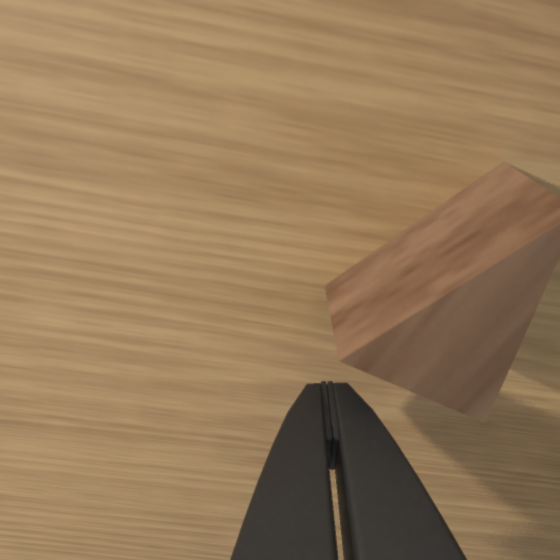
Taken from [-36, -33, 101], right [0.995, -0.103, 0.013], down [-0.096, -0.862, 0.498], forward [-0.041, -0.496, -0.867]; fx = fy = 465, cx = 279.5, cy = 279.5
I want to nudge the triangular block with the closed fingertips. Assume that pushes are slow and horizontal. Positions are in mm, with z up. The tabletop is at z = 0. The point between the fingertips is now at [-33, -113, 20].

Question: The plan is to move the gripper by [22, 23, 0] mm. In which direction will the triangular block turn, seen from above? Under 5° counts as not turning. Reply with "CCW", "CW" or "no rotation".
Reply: CW

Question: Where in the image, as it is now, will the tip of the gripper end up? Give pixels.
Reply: [423, 306]
